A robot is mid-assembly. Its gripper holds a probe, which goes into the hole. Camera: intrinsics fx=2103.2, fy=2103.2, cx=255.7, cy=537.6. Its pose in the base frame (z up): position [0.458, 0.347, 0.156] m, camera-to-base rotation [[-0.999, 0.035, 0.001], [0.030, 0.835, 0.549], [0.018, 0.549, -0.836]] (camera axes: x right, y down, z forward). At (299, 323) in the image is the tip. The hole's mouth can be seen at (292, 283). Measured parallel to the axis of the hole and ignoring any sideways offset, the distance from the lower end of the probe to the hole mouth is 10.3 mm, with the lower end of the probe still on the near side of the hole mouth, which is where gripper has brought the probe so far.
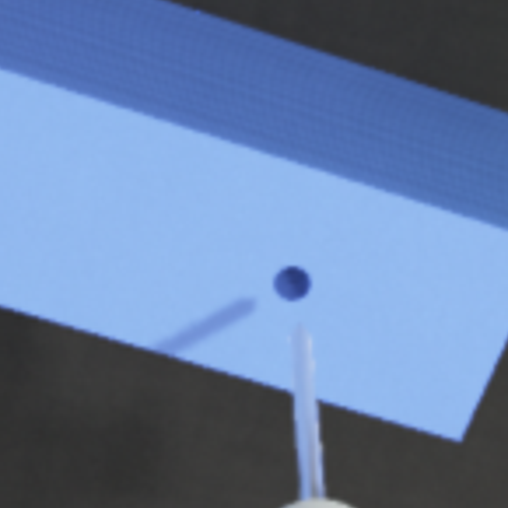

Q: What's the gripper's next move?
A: It's lined up and straight, so push it straight in.
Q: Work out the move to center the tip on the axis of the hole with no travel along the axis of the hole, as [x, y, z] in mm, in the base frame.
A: [0.4, 0.6, 0.0]
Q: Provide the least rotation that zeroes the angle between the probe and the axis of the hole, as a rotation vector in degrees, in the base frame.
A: [0, 0, 0]
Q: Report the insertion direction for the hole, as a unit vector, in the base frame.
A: [0.00, 0.00, -1.00]
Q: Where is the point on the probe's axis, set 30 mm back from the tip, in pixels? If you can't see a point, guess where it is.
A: (310, 477)
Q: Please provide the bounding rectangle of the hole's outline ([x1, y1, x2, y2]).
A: [273, 266, 311, 300]
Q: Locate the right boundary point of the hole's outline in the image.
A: (311, 282)
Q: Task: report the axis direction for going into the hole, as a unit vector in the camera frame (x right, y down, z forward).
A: [-0.02, -0.55, 0.84]
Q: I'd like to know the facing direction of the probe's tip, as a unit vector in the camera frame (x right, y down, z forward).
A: [-0.02, -0.55, 0.84]
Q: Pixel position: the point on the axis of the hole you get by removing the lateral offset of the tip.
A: (295, 328)
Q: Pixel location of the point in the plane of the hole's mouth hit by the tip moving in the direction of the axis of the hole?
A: (295, 278)
